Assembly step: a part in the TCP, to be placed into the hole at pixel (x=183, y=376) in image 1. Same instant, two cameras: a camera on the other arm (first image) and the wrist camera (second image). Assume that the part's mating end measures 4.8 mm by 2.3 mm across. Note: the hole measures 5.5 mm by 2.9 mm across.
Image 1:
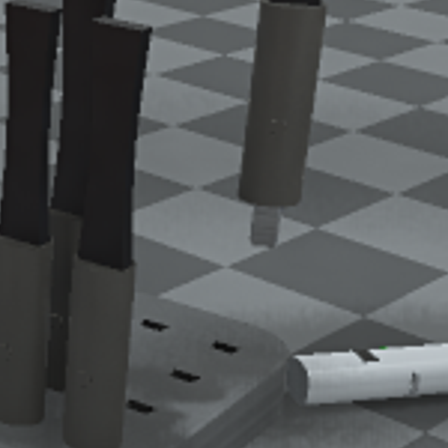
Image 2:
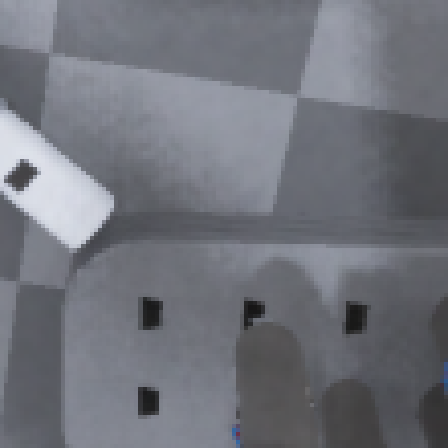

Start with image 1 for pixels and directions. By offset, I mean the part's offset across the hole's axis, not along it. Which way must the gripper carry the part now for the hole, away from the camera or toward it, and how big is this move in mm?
Away from the camera, 5 mm.
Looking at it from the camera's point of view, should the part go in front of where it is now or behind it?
behind
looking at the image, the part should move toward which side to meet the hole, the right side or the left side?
the left side
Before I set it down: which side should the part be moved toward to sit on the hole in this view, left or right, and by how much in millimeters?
Left, 11 millimeters
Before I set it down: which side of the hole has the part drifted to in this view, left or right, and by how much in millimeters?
Right, 11 millimeters
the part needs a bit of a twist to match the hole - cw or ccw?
cw
